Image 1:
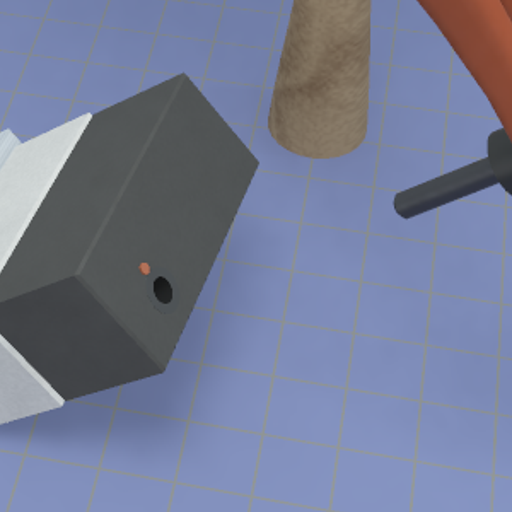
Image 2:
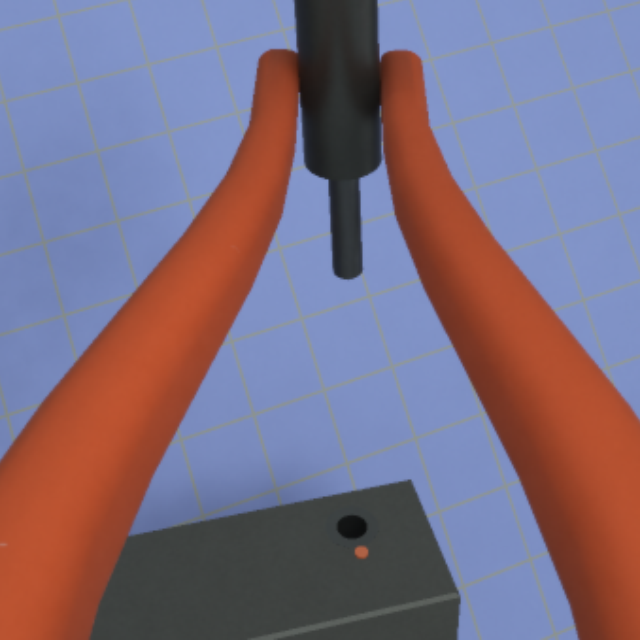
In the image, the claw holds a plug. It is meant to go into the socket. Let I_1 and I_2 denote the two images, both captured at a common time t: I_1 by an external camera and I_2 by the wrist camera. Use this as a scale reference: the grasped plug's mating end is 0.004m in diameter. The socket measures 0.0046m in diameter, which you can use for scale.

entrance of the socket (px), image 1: x=162, y=290
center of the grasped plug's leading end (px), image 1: x=399, y=207
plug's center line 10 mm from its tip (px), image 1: x=457, y=184
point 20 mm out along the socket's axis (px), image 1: x=255, y=258
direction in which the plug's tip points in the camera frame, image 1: [-0.70, 0.34, 0.63]
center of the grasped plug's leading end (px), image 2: x=348, y=273
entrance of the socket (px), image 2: x=352, y=527
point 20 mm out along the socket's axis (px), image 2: x=353, y=426
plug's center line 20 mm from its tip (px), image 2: x=342, y=145
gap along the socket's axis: 46.7 mm
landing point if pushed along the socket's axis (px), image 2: x=344, y=527
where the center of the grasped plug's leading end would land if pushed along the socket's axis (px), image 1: x=166, y=286
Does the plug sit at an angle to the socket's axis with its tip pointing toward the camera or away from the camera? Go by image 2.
away
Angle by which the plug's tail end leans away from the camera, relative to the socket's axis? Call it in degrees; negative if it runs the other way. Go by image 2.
-1.8
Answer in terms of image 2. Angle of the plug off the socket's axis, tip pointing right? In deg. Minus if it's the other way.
2.6
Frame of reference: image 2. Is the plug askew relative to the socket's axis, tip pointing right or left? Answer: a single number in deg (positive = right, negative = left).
2.6
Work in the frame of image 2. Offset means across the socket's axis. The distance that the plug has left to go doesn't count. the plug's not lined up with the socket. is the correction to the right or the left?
to the right
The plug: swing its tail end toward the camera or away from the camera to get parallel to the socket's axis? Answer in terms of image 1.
toward
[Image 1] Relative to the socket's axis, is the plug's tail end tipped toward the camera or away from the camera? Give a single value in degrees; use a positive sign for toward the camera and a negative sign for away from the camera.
-2.0
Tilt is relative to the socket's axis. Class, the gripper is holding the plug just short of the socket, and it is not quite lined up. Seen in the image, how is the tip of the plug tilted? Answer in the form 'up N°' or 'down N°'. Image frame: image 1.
down 2.6°
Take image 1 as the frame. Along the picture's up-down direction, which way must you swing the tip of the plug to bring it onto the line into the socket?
Upward
